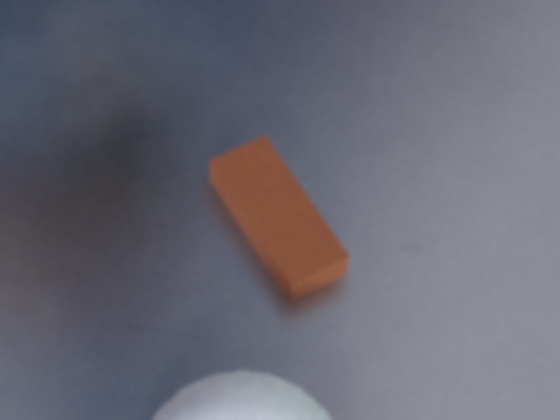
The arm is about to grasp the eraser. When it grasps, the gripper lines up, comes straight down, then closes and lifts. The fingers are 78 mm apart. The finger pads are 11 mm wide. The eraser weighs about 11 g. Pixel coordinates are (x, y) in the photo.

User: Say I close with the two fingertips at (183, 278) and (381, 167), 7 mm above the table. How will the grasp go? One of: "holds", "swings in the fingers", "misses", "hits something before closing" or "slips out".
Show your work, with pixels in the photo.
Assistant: Way in: clear.
The fingers overlap it by 4 mm from their tips.
Width at the pads: 21 mm
Once gripped, the pads press on it head-on.
Weight: about 11 g
Center of mass: (277, 216), 4 mm horizontally from the middle of where it's gripped
The pads can hold that.
Answer: holds
